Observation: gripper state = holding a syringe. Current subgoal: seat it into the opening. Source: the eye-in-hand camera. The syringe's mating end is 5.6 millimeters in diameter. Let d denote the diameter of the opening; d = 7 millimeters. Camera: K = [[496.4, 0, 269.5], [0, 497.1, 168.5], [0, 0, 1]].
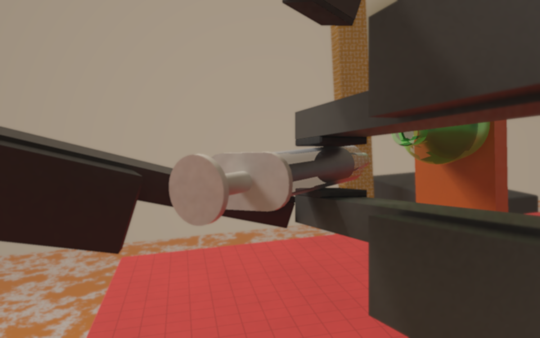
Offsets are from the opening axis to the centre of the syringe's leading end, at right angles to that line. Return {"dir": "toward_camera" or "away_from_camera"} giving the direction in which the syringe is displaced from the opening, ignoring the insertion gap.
{"dir": "away_from_camera"}

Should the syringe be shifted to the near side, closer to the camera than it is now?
Yes

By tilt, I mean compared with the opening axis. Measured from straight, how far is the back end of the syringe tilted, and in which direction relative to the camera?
3.4°, toward the camera

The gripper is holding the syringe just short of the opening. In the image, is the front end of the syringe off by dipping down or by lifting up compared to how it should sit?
down

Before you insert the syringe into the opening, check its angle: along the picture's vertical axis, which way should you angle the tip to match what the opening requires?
Up

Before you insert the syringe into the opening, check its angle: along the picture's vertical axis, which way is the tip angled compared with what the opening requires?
Down

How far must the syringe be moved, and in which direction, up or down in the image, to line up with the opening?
6.3 mm up

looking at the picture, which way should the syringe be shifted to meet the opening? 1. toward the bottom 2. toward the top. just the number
2

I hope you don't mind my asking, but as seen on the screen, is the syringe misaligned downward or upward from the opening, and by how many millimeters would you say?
Downward, 6.3 mm
